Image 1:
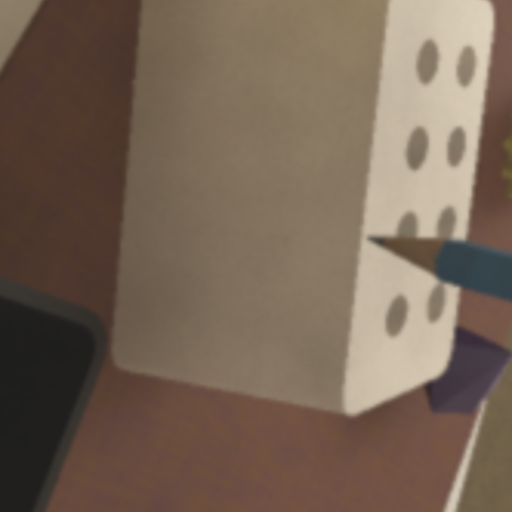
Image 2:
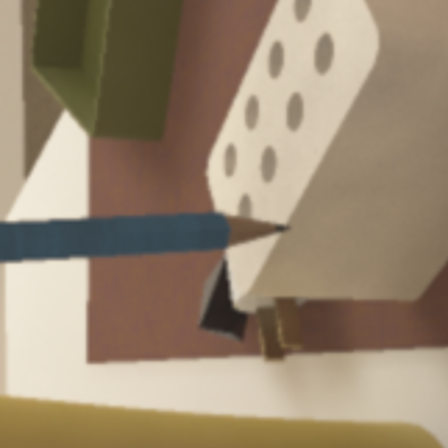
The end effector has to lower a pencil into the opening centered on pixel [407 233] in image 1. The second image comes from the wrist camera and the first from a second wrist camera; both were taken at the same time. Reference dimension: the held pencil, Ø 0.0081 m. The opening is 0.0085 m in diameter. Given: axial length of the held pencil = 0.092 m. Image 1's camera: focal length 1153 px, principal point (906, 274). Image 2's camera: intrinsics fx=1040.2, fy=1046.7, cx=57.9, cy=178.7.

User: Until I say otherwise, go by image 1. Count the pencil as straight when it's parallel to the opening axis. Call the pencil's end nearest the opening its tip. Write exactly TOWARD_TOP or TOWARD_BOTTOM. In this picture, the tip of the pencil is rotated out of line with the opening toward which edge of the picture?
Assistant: TOWARD_TOP
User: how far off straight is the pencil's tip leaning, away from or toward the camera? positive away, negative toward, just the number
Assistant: +8°
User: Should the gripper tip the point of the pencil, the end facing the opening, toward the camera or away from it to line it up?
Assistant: Toward the camera
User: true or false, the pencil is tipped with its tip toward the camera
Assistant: false
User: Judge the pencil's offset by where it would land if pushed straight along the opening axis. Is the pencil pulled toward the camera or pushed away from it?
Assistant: pulled
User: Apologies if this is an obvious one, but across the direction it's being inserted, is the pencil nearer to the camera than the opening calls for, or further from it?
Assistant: nearer
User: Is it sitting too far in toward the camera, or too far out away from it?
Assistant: Too far in toward the camera
